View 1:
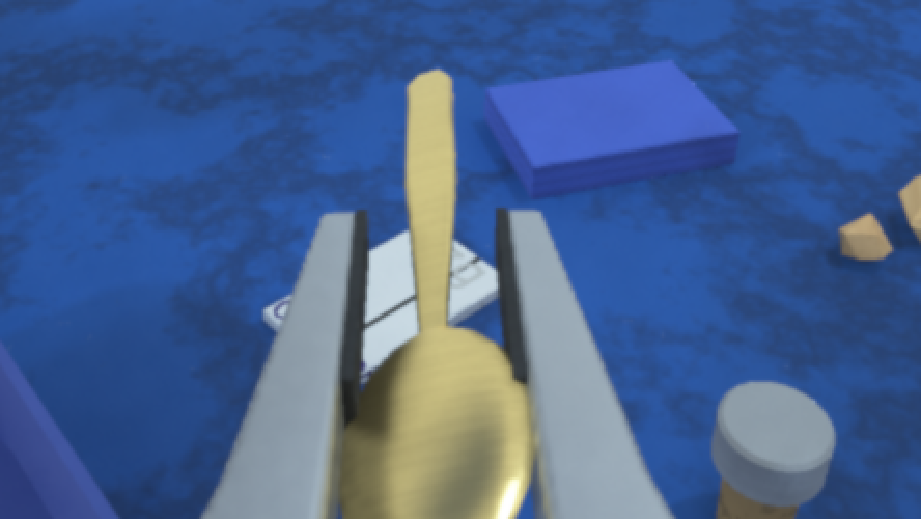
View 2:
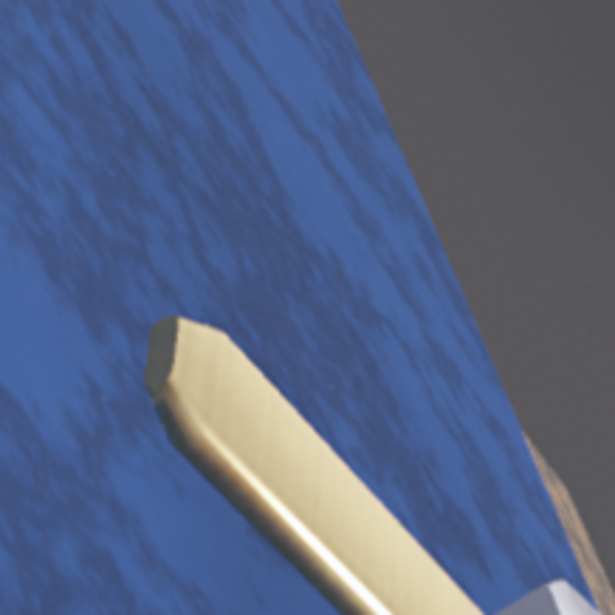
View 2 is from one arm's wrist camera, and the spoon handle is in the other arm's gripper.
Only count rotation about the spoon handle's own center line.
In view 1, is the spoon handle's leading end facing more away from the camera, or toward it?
away
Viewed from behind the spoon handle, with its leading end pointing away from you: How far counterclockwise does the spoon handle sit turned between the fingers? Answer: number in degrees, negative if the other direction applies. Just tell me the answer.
18
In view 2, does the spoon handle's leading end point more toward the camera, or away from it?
toward
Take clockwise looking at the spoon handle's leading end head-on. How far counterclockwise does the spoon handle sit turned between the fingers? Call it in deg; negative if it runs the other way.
-18
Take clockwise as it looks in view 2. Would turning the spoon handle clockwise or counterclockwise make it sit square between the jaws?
counterclockwise
